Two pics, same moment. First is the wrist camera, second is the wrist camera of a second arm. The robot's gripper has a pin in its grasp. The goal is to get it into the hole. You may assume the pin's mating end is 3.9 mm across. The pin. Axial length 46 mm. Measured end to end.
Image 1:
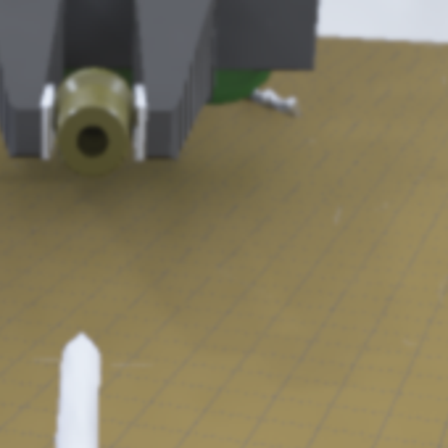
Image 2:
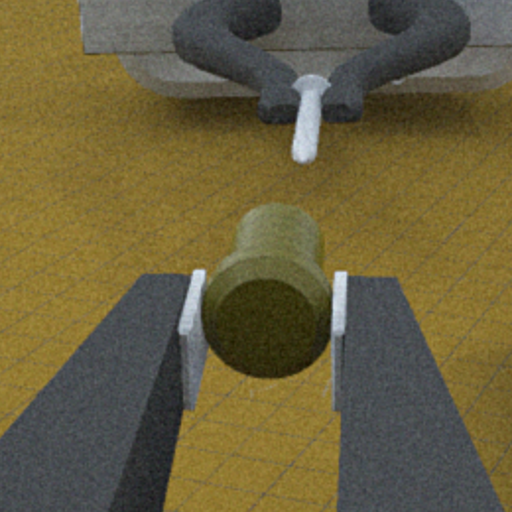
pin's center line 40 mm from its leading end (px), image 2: (310, 105)
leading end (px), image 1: (81, 336)
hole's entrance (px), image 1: (92, 141)
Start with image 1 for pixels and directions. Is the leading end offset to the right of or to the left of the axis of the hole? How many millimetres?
left, 0.5 mm
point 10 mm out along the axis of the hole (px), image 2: (282, 219)
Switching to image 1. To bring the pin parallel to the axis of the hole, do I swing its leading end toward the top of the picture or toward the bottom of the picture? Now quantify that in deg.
down, 3°
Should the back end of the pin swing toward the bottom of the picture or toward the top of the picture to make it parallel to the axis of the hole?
up
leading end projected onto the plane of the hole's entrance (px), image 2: (282, 314)
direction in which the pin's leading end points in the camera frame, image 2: [0.03, 0.42, -0.91]
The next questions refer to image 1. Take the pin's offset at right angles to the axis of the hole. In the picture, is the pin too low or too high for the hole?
It's too low in the picture.
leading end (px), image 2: (302, 162)
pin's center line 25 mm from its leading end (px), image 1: (77, 435)
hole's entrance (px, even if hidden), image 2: (278, 246)
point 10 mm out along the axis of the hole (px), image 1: (91, 156)
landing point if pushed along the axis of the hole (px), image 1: (89, 197)
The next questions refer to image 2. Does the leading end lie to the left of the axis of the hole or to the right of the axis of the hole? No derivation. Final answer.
right
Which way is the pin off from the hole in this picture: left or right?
right
